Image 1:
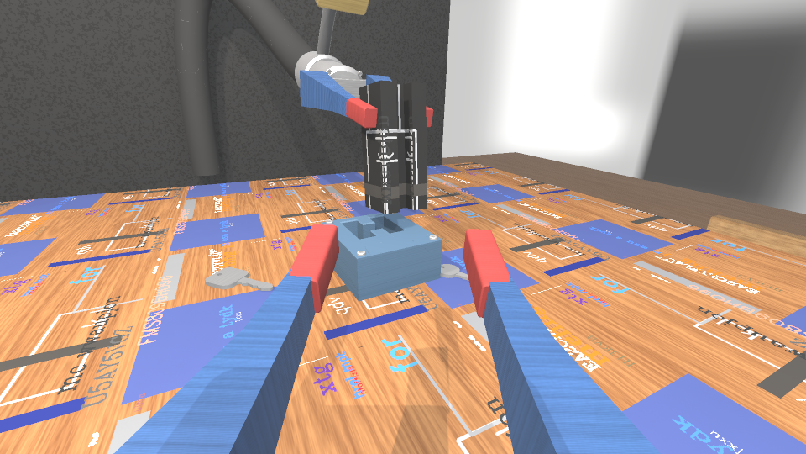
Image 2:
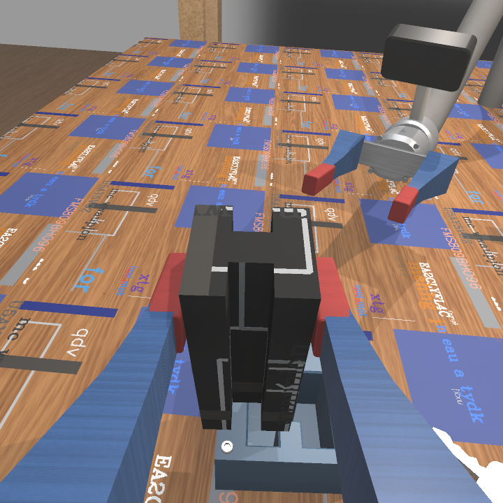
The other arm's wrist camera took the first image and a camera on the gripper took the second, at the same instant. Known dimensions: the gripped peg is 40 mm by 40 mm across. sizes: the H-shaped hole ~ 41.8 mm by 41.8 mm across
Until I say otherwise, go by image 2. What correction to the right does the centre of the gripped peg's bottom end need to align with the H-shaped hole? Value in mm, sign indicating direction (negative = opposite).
22
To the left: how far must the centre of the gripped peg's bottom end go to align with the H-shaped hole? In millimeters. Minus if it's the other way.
-22
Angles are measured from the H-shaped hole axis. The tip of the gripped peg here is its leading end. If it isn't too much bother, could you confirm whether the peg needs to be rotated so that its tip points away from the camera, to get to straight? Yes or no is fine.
No
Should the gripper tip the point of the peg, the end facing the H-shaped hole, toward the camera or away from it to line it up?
Toward the camera
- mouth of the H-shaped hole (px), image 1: [372, 225]
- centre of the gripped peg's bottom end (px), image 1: [395, 207]
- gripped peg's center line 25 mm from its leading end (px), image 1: [394, 178]
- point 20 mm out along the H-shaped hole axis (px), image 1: [372, 203]
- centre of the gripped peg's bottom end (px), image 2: [247, 389]
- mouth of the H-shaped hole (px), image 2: [288, 405]
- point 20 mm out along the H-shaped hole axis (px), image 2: [293, 383]
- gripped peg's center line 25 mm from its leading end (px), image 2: [247, 364]
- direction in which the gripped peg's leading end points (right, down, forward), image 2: [-0.02, 0.69, 0.72]
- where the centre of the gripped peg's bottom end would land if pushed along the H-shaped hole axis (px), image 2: [246, 403]
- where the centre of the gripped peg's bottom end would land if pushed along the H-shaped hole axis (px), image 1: [395, 221]
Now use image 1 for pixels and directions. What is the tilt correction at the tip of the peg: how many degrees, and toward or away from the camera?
7.0° away from the camera
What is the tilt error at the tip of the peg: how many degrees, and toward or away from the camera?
7.0° toward the camera
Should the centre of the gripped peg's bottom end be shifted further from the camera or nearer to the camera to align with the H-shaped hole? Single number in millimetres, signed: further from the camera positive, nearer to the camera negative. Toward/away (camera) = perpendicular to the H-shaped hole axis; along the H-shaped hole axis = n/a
-10
